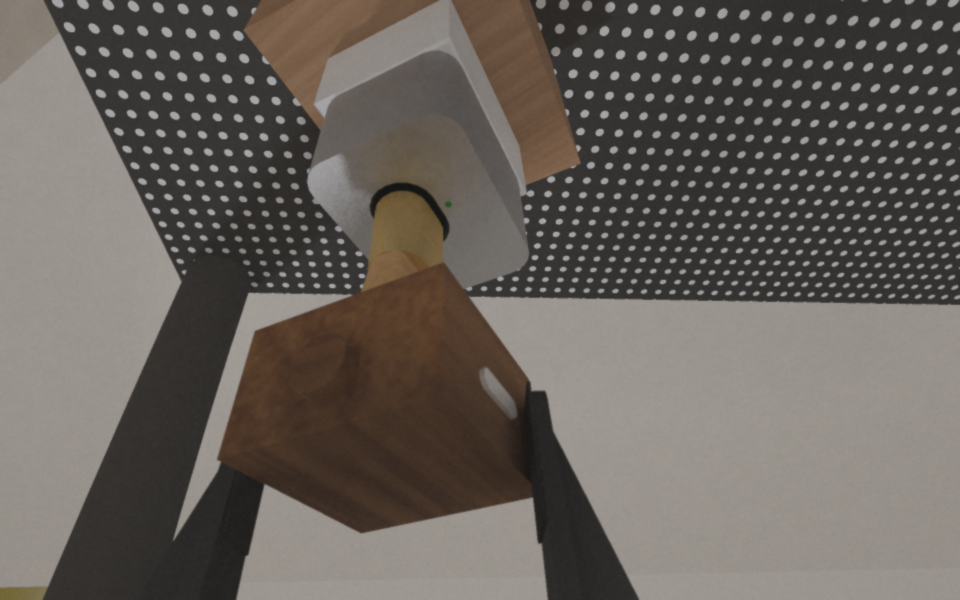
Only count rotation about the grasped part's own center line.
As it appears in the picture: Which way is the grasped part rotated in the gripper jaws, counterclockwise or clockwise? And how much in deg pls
Counterclockwise, 24°
